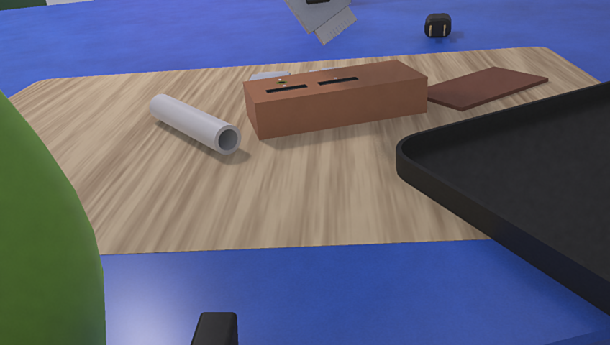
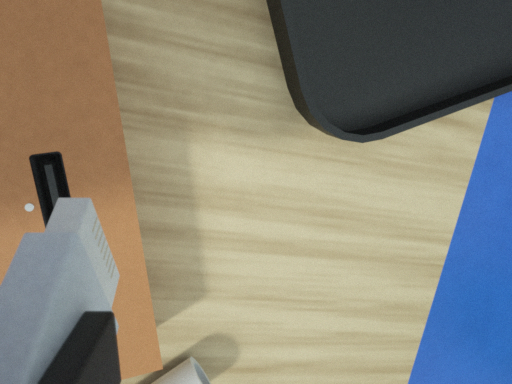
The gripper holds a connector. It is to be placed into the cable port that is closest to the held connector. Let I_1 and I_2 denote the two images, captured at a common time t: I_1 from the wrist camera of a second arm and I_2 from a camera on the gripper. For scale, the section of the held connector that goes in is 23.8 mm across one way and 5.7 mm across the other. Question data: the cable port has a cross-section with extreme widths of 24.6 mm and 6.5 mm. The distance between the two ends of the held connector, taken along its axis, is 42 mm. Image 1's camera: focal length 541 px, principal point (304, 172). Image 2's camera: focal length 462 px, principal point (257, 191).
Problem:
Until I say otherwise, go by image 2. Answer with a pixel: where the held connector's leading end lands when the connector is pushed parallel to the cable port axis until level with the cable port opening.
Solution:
(94, 195)
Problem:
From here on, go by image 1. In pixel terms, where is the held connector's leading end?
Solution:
(340, 32)
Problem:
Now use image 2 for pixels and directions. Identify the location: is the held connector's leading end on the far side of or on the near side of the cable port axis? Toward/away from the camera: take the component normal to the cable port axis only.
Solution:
near side
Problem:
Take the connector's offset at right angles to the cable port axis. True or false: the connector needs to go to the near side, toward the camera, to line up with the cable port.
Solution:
False
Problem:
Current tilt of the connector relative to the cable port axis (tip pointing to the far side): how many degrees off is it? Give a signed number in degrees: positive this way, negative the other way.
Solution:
-34
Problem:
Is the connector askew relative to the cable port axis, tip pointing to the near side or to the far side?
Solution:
near side
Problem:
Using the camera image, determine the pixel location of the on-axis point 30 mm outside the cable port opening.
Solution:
(40, 247)
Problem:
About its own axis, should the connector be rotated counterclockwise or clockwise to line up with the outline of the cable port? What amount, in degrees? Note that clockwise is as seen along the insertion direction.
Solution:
0 degrees
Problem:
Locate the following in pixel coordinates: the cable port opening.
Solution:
(55, 202)
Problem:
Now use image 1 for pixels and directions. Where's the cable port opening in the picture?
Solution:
(338, 81)
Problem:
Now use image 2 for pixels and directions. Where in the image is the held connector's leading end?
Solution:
(92, 239)
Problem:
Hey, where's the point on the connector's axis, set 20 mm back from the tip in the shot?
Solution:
(61, 336)
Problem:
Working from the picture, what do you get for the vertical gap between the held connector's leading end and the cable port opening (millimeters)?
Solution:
31.1 mm
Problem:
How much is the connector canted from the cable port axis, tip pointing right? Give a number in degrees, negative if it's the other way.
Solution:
7
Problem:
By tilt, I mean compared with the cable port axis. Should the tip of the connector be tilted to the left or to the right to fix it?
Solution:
The tip should be tilted to the left.
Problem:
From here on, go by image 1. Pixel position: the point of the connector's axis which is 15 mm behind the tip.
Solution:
(325, 11)
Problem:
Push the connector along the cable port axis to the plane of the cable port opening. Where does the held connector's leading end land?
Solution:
(342, 84)
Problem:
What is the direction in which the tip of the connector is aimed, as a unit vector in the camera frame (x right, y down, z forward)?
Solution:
[0.60, 0.78, 0.18]
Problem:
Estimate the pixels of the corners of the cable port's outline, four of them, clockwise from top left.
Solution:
(317, 82), (355, 76), (358, 79), (320, 85)
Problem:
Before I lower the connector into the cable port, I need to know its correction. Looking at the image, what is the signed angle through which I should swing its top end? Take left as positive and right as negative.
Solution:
-33°
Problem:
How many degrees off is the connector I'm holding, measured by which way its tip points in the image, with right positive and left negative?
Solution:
33°
